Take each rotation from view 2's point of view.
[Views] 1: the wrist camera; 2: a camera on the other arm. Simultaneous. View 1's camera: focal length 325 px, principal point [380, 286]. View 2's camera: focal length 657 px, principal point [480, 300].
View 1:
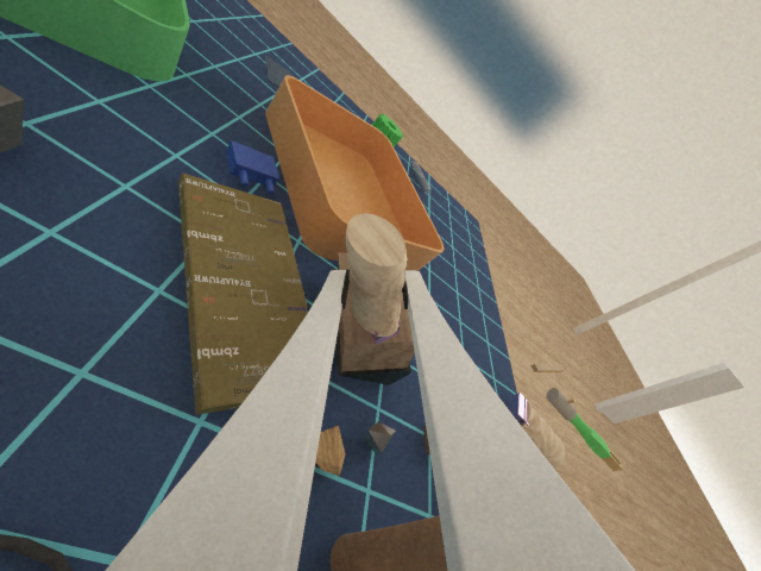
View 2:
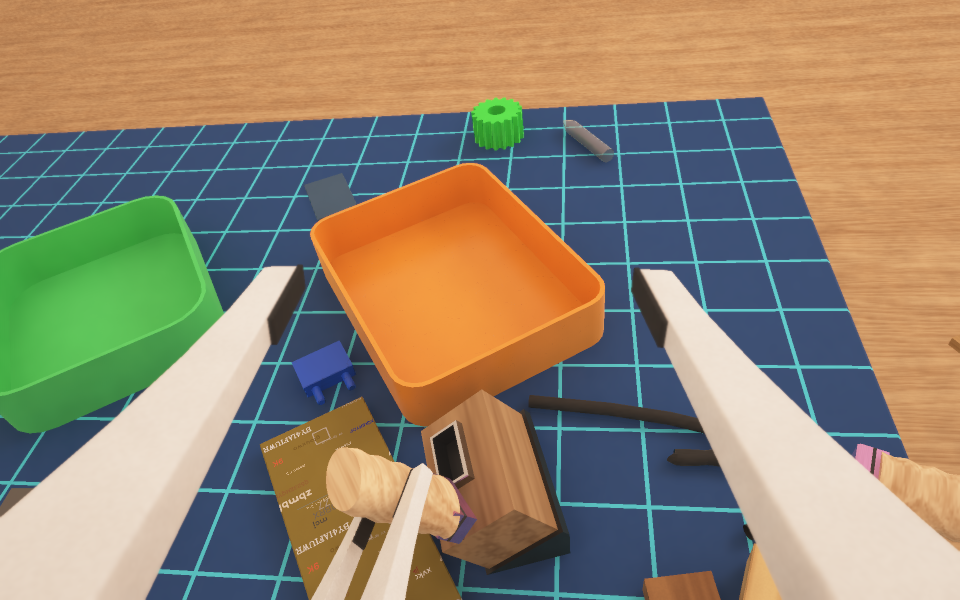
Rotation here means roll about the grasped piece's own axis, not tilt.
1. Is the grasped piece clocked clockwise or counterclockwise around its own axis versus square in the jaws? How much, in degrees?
Counterclockwise, 28°
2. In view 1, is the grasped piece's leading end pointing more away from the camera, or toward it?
Away
